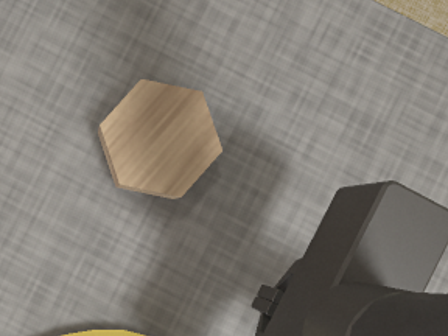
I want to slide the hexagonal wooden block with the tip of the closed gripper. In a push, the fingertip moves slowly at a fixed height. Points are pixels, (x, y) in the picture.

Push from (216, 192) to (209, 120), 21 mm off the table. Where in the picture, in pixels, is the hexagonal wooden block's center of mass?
(157, 140)

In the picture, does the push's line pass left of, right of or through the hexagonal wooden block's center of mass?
Right of it

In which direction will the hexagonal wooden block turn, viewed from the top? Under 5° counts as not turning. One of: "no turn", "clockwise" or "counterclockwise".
counterclockwise
